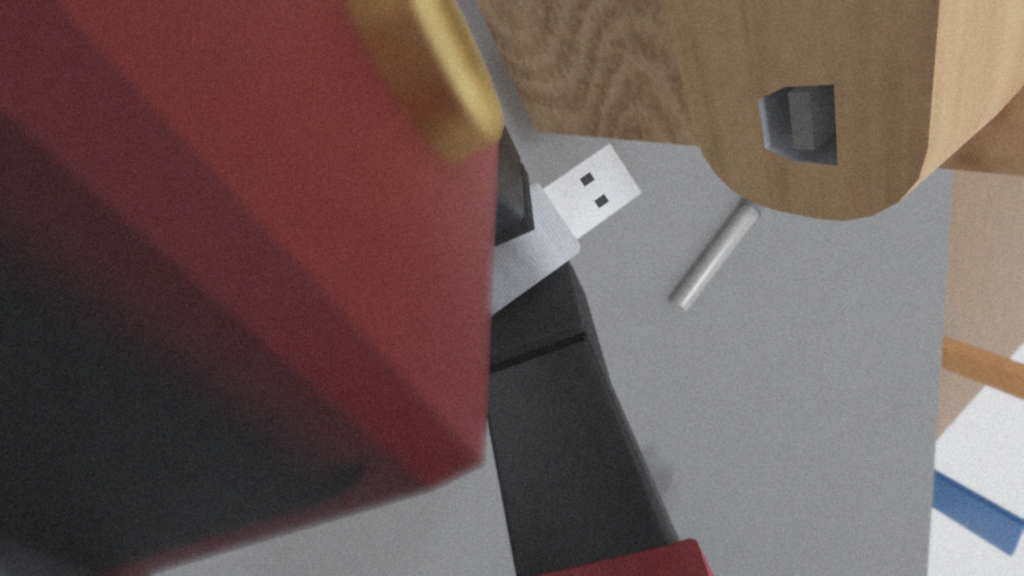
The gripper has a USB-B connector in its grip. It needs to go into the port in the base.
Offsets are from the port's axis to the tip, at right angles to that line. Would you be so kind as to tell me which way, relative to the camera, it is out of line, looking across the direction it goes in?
Away from the camera
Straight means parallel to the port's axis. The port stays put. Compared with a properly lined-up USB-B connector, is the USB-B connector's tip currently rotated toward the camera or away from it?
The tip is rotated 2.5° toward the camera.
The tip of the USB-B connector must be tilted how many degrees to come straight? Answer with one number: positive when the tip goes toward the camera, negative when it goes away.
-2.5°
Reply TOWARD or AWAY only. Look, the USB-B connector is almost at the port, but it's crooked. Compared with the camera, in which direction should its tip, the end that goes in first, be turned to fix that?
AWAY
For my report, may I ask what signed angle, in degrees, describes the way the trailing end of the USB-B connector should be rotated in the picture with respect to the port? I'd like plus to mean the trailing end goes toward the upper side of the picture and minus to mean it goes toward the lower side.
-1.7°
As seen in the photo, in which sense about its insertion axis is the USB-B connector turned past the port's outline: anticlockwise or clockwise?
anticlockwise
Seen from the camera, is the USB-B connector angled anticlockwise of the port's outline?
Yes
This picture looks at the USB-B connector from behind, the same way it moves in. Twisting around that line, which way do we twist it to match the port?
Clockwise.
